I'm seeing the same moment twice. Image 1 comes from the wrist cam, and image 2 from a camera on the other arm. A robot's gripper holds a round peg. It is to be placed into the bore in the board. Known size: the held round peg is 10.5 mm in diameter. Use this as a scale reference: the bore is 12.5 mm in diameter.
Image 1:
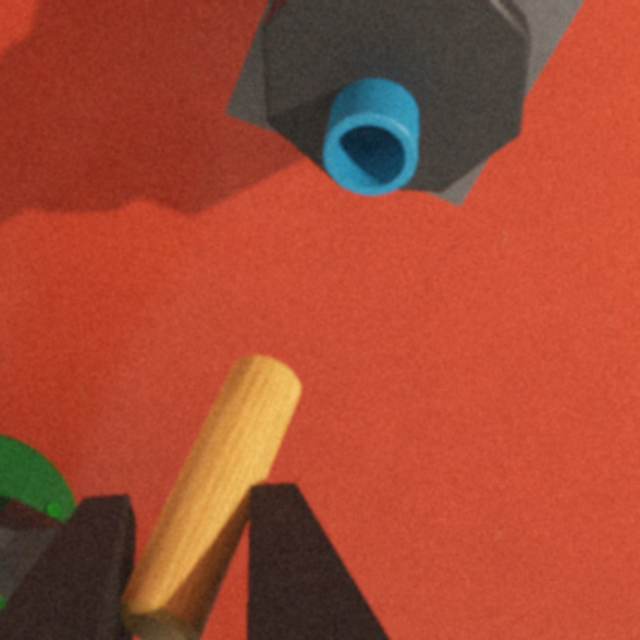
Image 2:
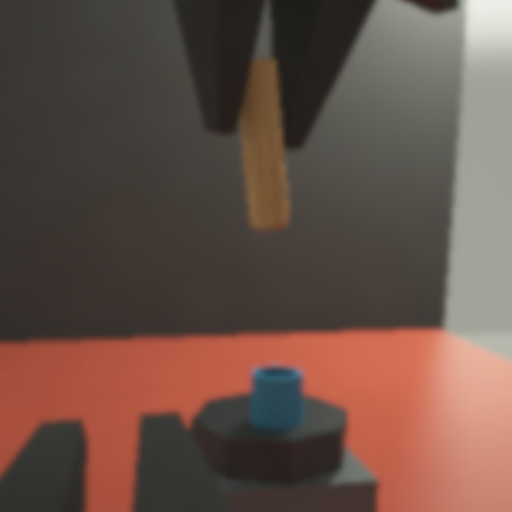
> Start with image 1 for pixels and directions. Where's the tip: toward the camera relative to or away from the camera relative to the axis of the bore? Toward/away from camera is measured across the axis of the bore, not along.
away
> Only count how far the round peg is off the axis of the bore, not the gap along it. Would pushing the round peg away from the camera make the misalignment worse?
Yes
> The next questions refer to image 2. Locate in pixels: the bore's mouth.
[277, 371]
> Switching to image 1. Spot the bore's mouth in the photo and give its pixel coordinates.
[369, 156]
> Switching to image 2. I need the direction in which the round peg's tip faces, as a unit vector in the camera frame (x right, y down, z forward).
[0.11, 0.91, 0.39]
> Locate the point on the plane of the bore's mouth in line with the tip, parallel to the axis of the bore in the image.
[268, 385]
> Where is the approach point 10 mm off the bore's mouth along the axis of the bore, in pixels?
[278, 339]
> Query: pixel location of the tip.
[270, 226]
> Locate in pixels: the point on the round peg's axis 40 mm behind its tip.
[255, 67]
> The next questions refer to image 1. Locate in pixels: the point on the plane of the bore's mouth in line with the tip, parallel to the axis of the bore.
[305, 209]
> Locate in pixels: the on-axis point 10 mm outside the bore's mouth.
[365, 185]
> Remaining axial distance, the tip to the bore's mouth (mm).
44 mm
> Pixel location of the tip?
[267, 376]
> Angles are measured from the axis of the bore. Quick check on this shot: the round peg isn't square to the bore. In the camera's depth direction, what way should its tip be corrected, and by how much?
Away from the camera, 5°
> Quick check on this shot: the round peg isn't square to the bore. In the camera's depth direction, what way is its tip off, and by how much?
Toward the camera, 5°
